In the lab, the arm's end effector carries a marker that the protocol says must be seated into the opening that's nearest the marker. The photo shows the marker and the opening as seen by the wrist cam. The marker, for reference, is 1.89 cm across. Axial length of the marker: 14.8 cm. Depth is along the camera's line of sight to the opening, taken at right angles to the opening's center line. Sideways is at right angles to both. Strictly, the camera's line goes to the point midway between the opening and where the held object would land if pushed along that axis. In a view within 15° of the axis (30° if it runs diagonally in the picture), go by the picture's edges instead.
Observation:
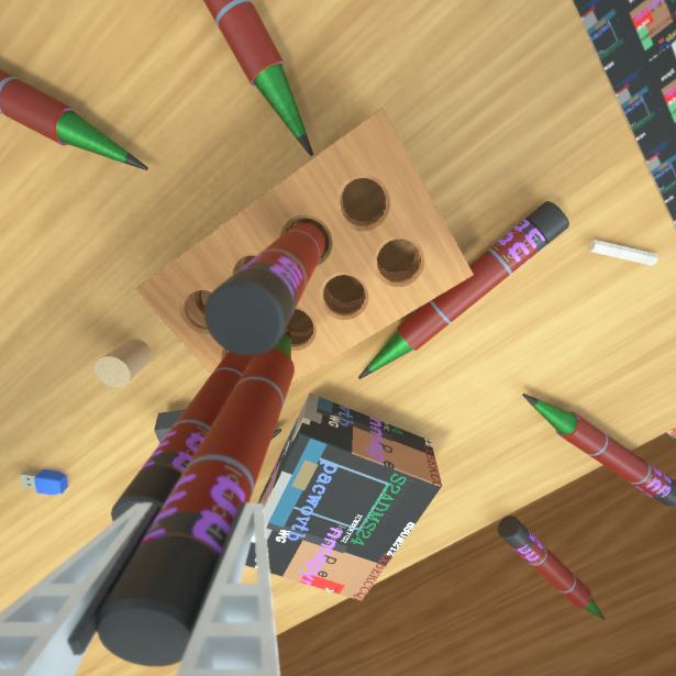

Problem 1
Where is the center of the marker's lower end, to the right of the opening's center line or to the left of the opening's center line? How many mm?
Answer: Left, 1 mm
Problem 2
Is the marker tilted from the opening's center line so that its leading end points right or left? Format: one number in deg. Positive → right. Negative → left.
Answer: 0
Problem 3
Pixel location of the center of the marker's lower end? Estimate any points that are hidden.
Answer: (288, 332)
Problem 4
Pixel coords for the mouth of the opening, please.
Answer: (292, 329)
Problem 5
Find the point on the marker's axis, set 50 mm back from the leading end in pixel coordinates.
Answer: (267, 379)
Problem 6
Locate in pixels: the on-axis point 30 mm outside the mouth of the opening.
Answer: (282, 352)
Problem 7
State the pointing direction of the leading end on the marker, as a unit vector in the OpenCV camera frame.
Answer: [0.00, -0.39, 0.92]
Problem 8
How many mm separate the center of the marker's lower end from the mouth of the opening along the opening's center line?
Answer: 5 mm
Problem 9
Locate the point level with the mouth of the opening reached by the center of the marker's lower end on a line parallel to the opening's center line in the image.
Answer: (290, 329)
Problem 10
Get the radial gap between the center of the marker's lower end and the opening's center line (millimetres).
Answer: 1 mm
